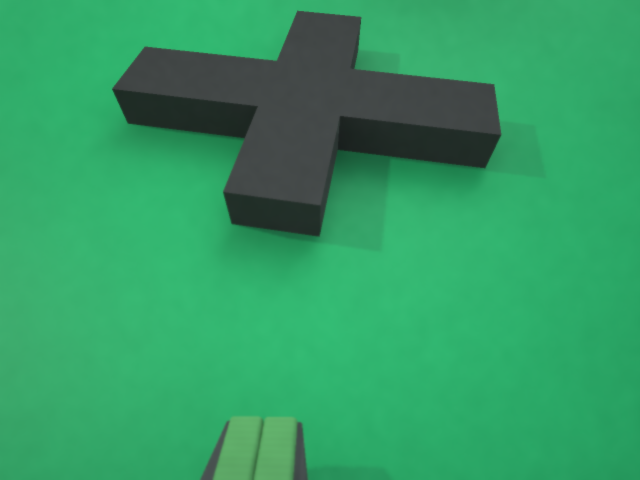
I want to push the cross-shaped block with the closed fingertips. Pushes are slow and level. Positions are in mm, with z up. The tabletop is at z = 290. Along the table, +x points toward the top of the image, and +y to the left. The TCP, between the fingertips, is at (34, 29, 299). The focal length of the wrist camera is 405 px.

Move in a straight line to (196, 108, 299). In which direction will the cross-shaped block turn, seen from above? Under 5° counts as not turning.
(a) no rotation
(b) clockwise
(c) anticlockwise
b
